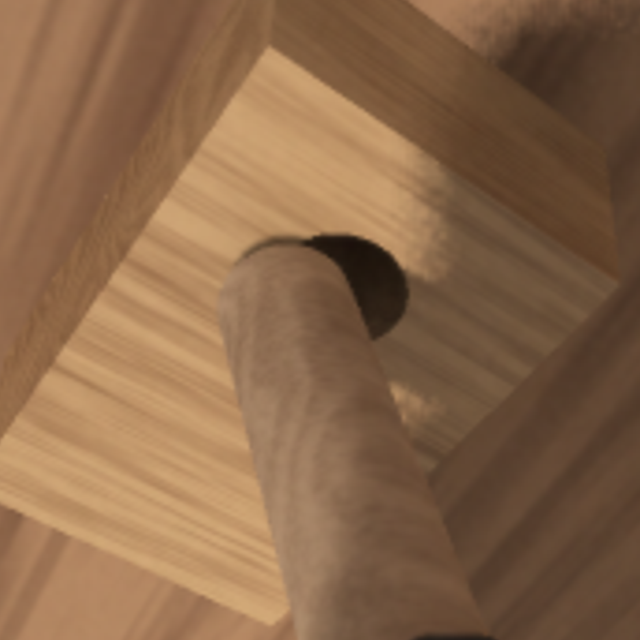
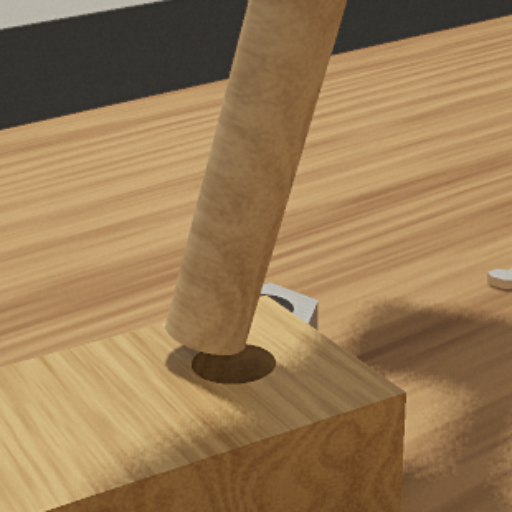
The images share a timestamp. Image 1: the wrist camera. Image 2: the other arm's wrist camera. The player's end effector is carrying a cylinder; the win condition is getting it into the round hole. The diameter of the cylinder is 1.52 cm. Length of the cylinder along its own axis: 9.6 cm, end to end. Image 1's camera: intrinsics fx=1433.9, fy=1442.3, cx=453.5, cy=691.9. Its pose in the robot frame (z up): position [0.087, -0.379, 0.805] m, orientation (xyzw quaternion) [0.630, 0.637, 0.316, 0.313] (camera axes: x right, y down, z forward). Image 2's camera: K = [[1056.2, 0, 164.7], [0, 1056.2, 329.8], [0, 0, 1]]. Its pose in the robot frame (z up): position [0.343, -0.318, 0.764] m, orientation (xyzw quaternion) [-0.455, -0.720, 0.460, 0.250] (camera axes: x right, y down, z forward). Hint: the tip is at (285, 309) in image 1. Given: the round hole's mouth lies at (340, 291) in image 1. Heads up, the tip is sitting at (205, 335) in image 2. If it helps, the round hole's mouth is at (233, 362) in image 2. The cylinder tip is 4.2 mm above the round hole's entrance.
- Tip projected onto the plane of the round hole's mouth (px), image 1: (288, 285)
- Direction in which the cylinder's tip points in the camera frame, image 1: [-0.24, -0.67, 0.71]
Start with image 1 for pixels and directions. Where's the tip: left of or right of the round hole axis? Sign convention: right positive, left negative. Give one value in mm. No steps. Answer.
-6.0
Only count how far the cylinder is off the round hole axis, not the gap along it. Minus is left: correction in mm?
6.0 mm
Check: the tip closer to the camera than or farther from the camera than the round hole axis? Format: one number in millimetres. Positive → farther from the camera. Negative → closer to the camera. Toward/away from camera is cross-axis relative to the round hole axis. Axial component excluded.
0.0
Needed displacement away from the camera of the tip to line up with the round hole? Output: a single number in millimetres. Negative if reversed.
0.0
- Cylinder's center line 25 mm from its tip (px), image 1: (324, 430)
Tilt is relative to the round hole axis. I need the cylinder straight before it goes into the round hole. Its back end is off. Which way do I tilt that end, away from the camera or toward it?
Away from the camera.
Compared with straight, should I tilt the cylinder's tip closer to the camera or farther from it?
Closer to the camera.
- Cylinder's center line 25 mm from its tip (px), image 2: (240, 208)
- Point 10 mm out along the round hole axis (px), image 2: (231, 313)
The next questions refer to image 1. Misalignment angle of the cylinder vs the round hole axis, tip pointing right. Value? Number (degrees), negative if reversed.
-12.1
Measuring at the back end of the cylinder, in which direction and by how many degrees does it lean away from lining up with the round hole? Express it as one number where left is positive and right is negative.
-12.1°
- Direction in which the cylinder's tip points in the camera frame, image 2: [-0.23, 0.88, 0.41]
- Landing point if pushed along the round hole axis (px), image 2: (206, 355)
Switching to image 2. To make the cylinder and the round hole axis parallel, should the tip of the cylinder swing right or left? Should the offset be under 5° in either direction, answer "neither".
Right
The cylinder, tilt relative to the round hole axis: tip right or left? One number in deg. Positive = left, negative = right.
+16.5
